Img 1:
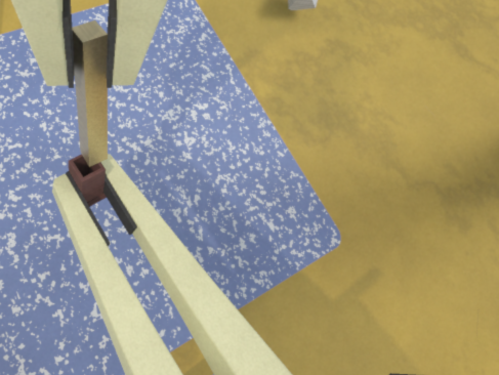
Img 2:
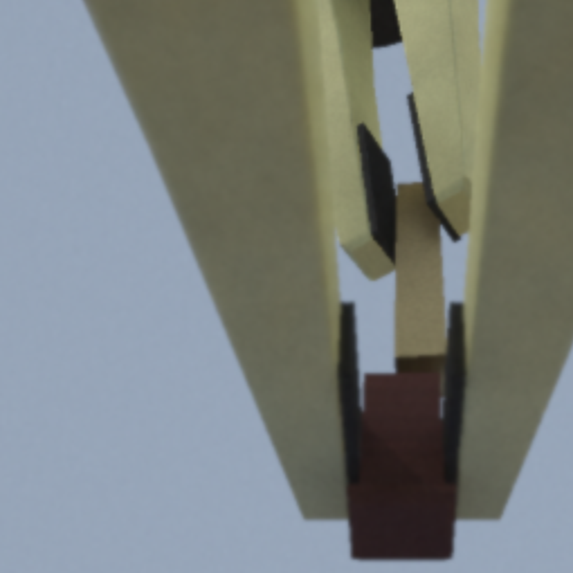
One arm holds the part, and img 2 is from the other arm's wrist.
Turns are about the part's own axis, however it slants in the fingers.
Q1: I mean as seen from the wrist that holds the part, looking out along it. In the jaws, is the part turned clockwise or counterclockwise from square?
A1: Counterclockwise
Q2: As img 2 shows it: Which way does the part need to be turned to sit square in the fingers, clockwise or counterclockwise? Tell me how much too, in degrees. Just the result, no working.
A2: 26 deg counterclockwise
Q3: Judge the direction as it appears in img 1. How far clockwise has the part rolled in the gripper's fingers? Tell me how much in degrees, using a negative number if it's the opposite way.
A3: -26
